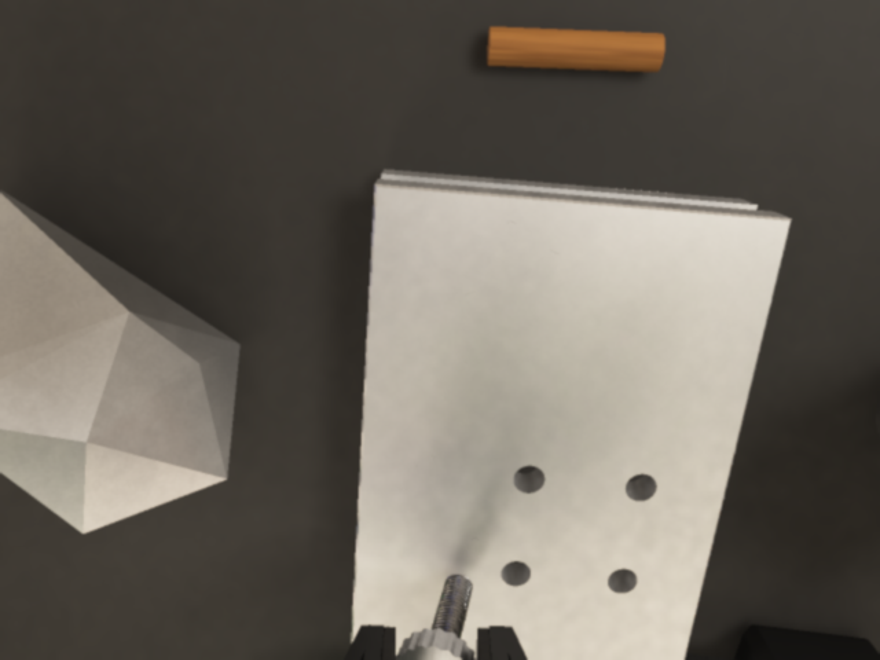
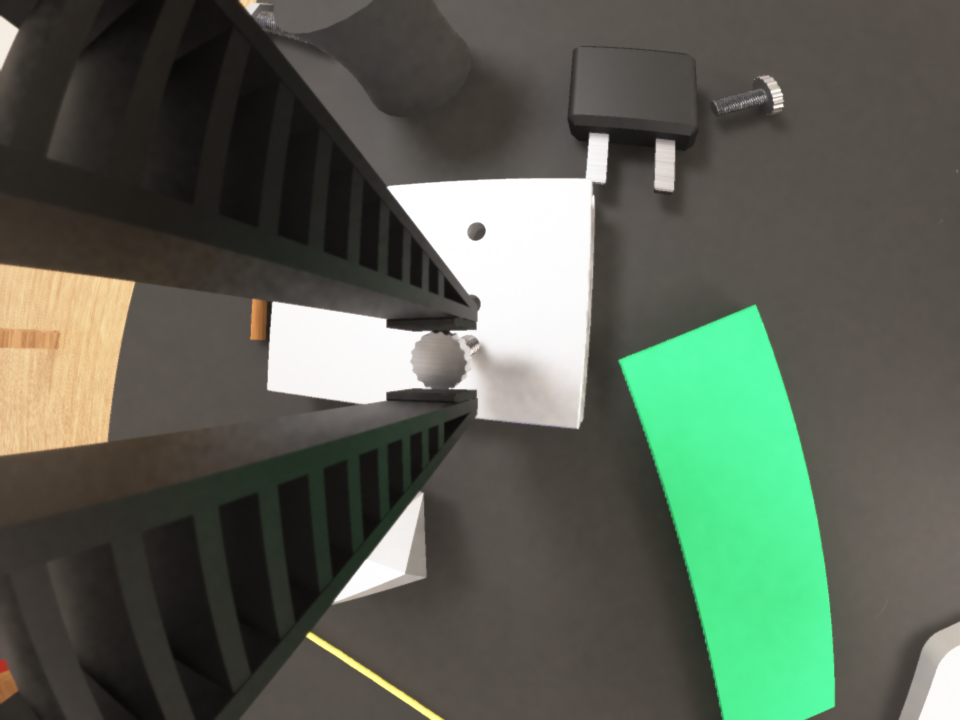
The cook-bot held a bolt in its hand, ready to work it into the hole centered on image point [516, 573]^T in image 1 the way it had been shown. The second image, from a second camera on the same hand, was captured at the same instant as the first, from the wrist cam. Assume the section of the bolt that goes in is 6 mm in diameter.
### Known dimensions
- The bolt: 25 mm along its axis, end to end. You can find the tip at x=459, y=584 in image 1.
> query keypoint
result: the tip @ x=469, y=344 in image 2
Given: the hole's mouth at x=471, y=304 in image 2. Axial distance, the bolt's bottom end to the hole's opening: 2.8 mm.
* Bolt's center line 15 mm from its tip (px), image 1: x=444, y=637
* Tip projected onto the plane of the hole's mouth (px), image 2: x=472, y=344
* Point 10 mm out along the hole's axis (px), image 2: x=459, y=300
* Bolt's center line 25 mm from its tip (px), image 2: x=438, y=361
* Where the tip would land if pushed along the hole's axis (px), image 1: x=458, y=575
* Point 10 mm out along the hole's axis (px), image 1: x=521, y=607
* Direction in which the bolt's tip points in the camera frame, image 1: [0.20, -0.32, 0.93]

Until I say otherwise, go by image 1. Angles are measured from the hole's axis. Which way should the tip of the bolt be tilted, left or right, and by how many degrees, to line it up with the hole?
Left, 11 degrees

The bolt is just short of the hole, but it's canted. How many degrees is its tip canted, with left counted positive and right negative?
-11°
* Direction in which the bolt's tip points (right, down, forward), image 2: [0.28, -0.20, 0.94]

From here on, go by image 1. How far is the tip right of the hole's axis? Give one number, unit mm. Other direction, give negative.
-11.8

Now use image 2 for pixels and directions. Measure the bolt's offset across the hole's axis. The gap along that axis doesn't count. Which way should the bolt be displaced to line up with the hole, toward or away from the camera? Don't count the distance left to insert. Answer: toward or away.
away

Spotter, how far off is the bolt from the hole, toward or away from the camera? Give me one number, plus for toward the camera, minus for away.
+3.6 mm
